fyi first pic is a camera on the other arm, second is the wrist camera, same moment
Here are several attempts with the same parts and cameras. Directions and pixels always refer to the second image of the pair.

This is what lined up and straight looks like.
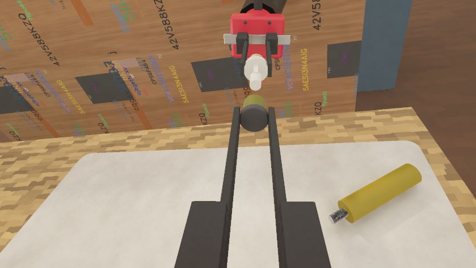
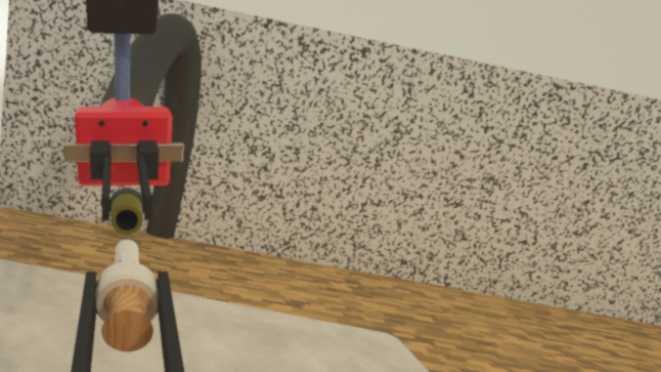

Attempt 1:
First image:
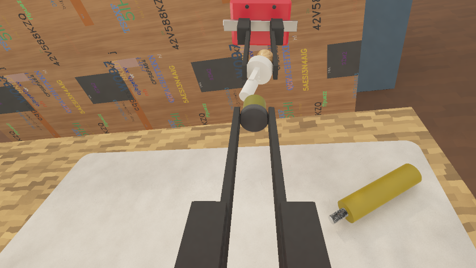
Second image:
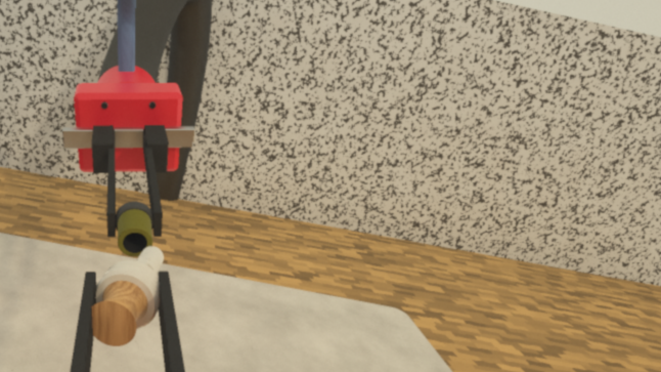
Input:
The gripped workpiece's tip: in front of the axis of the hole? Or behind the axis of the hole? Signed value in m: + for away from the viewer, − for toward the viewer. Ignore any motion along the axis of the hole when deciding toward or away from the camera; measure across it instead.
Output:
0.0005

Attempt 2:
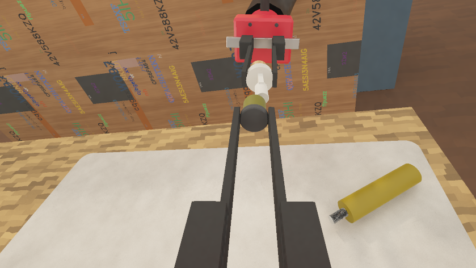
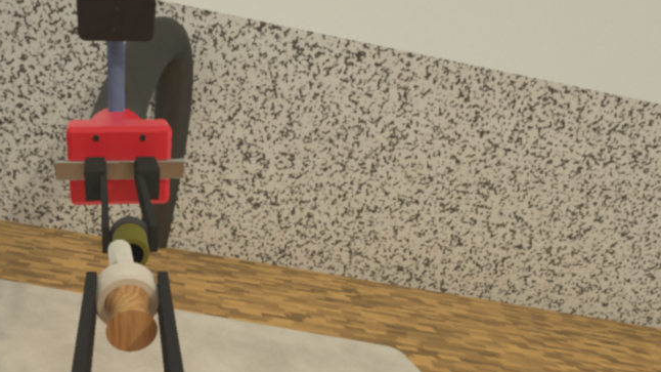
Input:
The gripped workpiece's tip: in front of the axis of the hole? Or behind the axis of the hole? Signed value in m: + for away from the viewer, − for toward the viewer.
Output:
-0.0042
